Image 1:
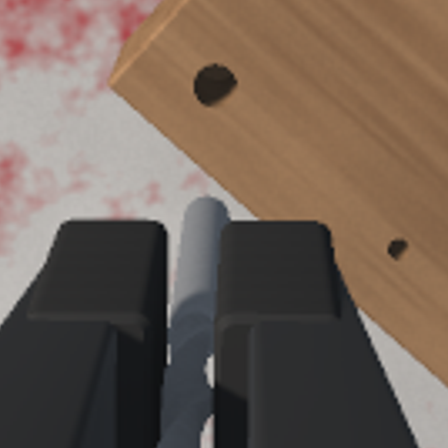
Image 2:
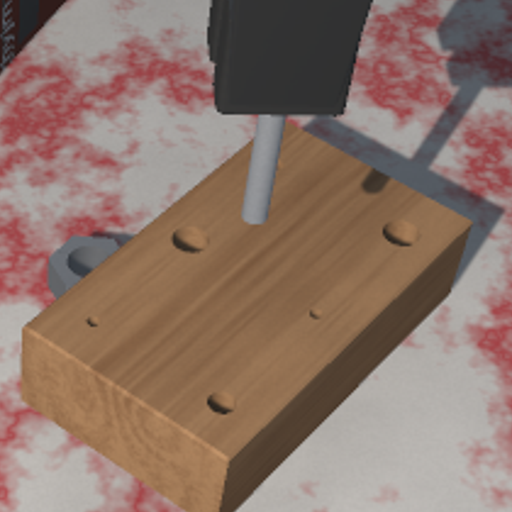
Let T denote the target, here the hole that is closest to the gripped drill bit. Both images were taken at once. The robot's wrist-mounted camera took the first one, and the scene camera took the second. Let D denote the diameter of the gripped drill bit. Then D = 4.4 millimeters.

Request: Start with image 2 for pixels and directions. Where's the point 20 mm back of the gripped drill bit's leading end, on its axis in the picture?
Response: [270, 123]

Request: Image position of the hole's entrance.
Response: [222, 402]

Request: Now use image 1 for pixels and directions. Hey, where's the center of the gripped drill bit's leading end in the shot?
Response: [206, 217]

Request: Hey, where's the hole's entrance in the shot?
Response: [215, 86]

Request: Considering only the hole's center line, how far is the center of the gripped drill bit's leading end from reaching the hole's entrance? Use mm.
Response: 47.1 mm

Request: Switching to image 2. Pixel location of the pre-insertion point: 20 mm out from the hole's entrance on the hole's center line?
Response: [234, 330]

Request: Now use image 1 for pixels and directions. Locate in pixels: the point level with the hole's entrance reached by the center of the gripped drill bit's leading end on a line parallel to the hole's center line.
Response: [219, 86]

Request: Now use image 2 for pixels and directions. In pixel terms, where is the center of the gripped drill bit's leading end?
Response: [254, 217]

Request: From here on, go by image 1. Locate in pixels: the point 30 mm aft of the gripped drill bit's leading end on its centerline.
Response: [193, 364]

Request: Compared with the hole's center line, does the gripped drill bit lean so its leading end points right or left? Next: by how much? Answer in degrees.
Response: 0 degrees

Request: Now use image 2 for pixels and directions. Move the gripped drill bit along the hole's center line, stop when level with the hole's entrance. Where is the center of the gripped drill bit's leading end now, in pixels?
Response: [221, 400]

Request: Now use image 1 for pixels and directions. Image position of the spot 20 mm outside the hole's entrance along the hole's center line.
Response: [210, 132]
